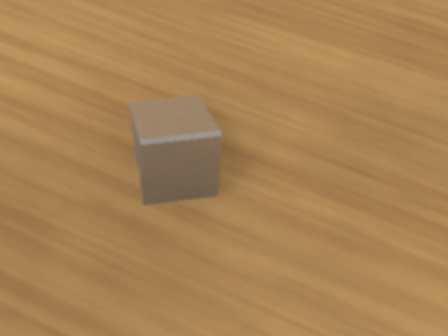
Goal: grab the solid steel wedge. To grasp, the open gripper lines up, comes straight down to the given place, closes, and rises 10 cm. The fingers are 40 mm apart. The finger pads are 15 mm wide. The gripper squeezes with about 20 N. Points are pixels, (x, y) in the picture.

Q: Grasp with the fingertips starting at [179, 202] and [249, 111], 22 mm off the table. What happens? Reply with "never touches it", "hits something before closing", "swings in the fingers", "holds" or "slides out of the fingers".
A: slides out of the fingers
